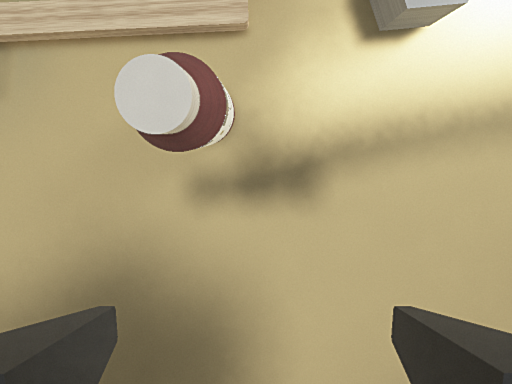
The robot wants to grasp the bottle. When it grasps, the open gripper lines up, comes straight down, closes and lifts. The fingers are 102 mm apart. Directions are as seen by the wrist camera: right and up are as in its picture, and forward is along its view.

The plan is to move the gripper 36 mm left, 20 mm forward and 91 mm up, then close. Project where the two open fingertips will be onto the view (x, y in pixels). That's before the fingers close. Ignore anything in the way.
[51, 91] and [289, 92]

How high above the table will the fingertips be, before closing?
96 mm

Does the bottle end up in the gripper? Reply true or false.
true

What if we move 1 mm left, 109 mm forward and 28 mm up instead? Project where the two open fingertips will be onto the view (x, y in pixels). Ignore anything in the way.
[180, 222] and [328, 222]

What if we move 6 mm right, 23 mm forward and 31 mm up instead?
[150, 232] and [384, 232]
